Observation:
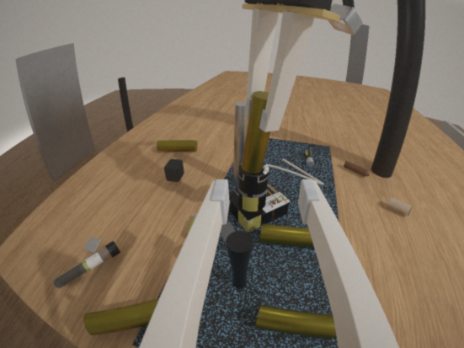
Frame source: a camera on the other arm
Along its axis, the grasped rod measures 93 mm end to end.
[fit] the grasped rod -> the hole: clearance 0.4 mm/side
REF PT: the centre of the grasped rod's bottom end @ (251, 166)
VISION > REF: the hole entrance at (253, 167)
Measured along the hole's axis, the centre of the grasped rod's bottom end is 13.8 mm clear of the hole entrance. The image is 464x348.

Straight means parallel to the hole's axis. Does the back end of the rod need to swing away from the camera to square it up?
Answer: Yes
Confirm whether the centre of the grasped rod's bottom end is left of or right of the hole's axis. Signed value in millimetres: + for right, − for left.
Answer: -2.5
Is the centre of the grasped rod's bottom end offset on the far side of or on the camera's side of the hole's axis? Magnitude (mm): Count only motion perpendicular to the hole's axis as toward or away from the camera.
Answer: Can't tell exactly from this view: probably between 27.0 mm to the camera's side and 16.0 mm to the camera's side. I'd look again from closer, or from another side.
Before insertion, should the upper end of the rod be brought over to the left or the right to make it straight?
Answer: left
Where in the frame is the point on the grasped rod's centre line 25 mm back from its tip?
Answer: (255, 150)
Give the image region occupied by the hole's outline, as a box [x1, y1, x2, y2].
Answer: [243, 162, 264, 173]
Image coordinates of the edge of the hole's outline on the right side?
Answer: (264, 168)
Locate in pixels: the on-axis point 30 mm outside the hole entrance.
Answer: (254, 148)
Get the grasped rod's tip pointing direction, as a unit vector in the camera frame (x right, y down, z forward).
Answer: [-0.14, 0.81, 0.57]
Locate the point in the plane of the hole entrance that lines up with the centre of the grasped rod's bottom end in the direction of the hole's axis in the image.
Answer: (251, 176)
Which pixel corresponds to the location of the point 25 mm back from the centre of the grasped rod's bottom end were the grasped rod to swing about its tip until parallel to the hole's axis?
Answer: (252, 149)
